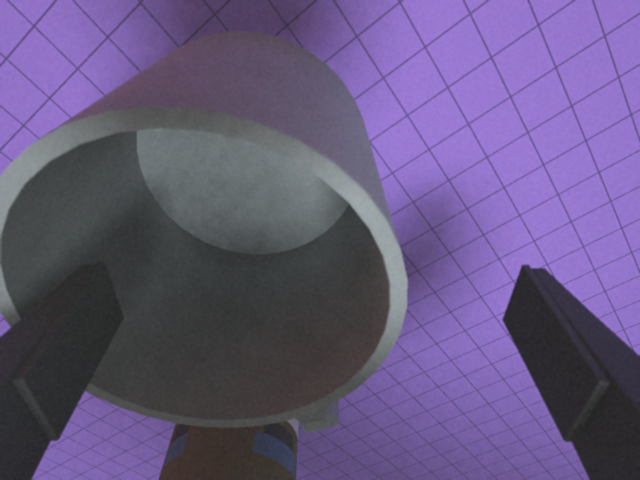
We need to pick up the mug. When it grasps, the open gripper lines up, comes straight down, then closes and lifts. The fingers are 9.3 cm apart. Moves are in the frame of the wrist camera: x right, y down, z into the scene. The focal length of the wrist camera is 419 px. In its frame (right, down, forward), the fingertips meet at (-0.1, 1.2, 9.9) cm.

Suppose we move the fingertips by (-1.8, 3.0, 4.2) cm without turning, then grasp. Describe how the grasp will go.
It's held firmly, and lifts cleanly.

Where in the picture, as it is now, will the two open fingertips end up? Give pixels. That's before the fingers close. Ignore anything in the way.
(122, 363) and (399, 364)
